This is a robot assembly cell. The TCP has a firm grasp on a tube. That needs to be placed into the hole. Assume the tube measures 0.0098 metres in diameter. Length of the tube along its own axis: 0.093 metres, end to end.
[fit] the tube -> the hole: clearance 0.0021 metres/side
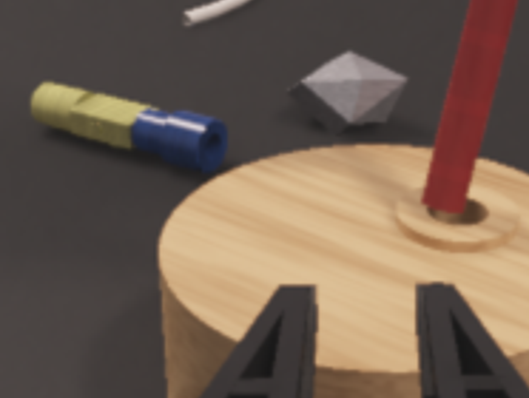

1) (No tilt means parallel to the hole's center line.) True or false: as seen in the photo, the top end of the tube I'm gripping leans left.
False
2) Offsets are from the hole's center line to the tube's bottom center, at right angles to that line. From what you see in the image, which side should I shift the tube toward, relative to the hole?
The right
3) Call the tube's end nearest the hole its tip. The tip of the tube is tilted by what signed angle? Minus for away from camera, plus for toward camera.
+16°
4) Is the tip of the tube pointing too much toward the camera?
Yes
